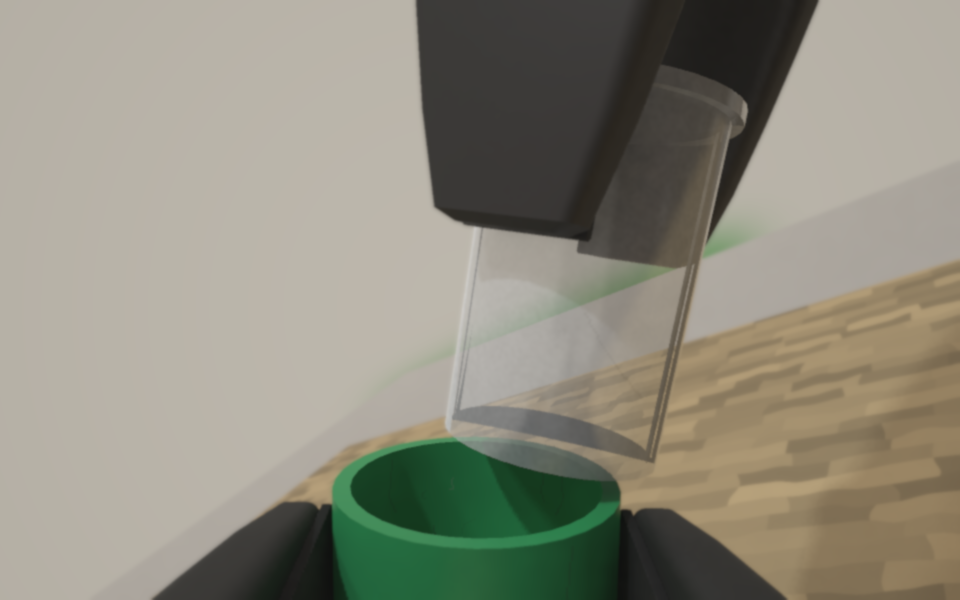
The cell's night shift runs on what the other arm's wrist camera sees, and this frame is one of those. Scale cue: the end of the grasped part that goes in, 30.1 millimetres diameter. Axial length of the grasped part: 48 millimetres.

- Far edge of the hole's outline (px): (482, 441)
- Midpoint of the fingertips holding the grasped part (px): (581, 248)
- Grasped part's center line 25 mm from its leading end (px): (580, 268)
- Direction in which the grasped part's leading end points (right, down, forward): [-0.17, 0.98, 0.07]
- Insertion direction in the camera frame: [-0.01, 0.99, 0.10]
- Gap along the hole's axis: 3.8 mm
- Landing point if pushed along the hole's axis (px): (547, 466)
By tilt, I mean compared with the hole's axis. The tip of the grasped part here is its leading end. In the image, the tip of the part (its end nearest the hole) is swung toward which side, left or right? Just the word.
left
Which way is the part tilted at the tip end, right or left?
Left
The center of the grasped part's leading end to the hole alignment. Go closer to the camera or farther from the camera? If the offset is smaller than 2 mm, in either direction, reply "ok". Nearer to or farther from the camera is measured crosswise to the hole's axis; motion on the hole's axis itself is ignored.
Closer
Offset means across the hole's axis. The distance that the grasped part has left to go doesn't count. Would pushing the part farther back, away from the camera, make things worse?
Yes
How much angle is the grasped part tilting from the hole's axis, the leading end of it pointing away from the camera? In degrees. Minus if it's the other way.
-2
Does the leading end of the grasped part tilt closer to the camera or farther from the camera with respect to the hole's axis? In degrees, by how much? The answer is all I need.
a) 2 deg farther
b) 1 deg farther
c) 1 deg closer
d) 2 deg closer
d
